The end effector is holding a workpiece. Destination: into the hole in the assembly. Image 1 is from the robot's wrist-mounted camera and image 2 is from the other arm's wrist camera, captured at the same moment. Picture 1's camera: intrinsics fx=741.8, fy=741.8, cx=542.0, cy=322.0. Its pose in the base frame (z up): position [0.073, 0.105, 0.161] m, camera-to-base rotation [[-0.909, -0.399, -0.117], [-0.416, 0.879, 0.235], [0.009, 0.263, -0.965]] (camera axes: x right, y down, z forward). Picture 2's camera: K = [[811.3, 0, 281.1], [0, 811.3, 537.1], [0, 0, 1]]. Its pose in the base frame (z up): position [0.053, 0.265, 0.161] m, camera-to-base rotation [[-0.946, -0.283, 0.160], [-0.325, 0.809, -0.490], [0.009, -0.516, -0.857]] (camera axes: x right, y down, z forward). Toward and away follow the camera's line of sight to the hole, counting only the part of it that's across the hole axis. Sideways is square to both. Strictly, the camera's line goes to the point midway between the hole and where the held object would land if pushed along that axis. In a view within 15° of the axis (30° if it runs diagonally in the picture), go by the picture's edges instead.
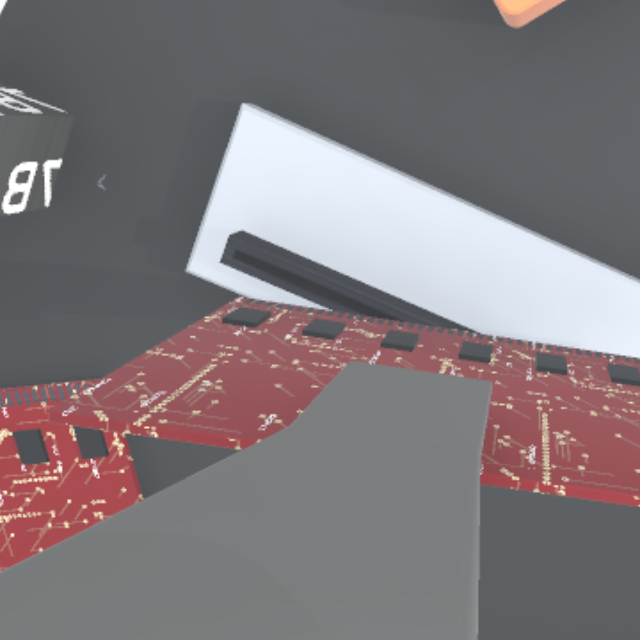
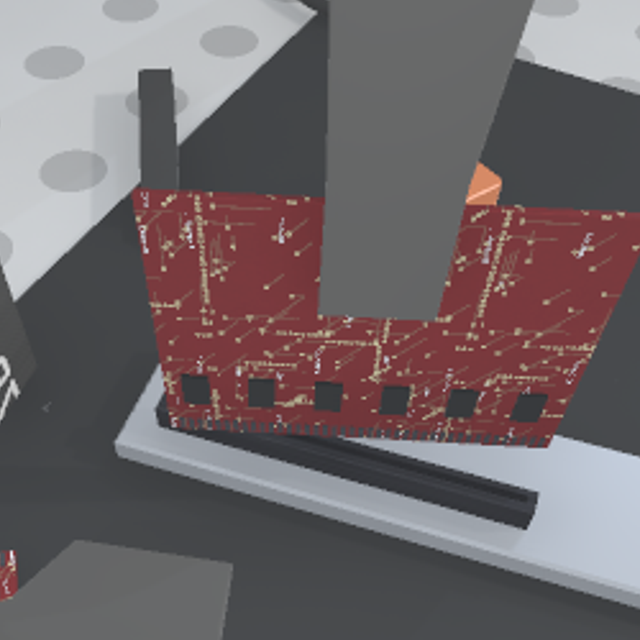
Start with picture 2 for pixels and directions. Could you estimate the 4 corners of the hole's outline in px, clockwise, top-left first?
(176, 399), (521, 494), (519, 501), (173, 405)

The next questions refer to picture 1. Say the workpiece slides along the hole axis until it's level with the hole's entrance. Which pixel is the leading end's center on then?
(450, 329)

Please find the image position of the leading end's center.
(449, 332)

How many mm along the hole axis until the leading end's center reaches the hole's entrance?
1.9 mm

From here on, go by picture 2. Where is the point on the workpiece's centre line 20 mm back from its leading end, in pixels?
(367, 374)

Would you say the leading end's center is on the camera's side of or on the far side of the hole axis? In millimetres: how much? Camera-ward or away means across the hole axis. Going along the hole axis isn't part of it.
2.7 mm to the far side

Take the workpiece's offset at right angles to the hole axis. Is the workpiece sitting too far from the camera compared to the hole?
Yes

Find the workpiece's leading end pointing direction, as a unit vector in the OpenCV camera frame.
[-0.01, 0.52, 0.86]

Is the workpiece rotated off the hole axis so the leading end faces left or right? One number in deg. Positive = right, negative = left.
0.0

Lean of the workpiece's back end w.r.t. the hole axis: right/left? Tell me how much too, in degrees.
0.0°

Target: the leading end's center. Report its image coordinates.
(358, 435)

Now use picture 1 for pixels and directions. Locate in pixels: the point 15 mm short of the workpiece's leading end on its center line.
(440, 354)

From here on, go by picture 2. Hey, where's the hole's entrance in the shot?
(341, 448)

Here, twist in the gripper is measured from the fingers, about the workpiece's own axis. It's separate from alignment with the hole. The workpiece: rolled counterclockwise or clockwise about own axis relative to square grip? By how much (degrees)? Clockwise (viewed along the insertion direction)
0.0°

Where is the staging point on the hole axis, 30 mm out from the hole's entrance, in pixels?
(352, 354)

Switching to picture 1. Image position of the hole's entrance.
(431, 338)

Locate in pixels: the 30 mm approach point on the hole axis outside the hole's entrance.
(407, 388)

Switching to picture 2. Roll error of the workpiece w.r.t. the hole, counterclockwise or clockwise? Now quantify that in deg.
15.3° counterclockwise

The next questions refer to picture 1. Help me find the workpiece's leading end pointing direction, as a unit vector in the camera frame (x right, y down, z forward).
[-0.01, -0.26, 0.96]

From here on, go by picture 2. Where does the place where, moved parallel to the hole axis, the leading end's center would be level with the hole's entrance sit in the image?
(357, 440)
